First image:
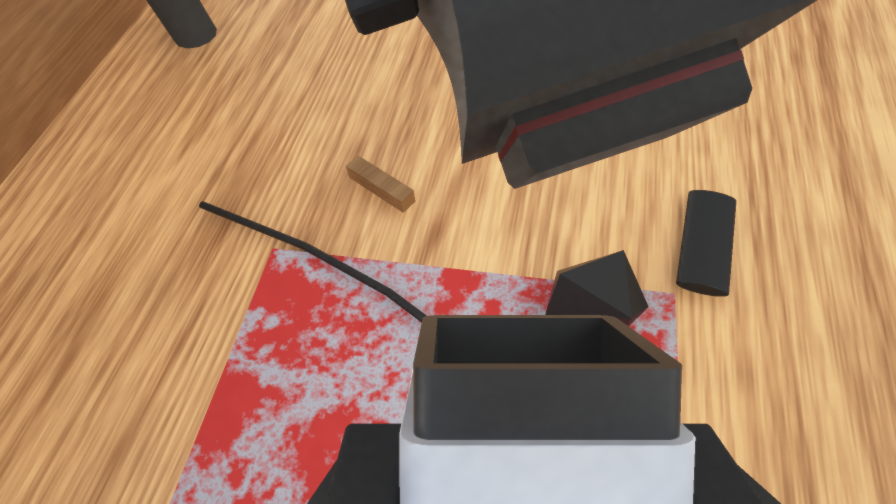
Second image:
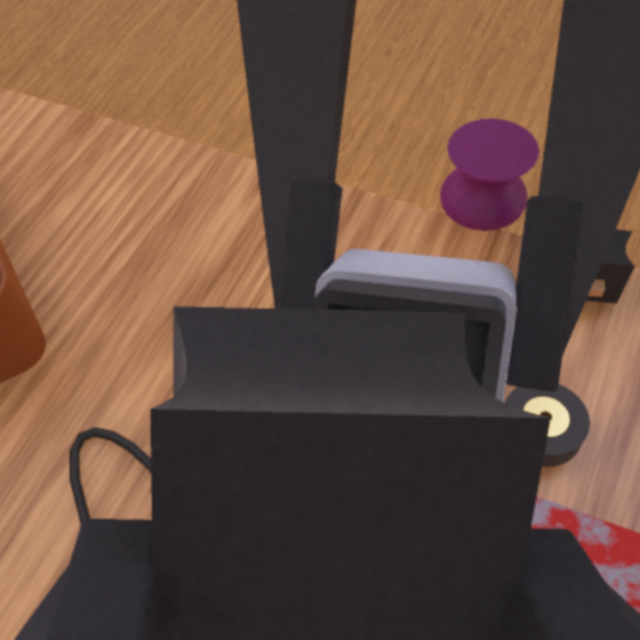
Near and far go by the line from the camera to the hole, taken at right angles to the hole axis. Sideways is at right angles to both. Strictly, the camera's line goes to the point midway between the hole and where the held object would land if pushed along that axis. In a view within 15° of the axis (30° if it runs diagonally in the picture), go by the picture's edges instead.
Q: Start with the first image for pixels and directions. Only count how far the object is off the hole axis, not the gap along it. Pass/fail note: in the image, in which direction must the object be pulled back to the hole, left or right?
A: Left
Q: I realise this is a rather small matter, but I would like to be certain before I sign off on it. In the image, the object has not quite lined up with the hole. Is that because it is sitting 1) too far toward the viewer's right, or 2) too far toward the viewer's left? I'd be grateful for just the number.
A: 1
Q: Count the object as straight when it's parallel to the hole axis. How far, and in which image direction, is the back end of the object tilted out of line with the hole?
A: 19° to the left
